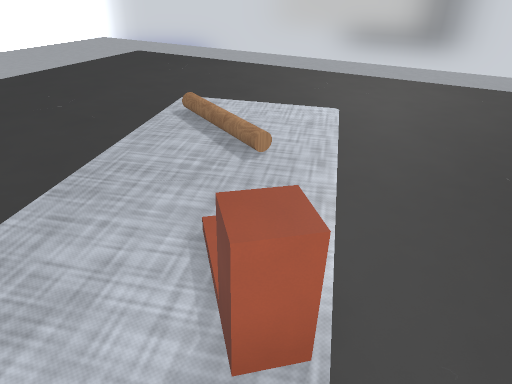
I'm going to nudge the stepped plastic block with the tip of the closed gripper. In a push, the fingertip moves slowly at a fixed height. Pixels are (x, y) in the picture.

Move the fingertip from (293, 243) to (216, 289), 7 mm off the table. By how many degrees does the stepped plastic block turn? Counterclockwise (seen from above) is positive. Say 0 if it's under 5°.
57
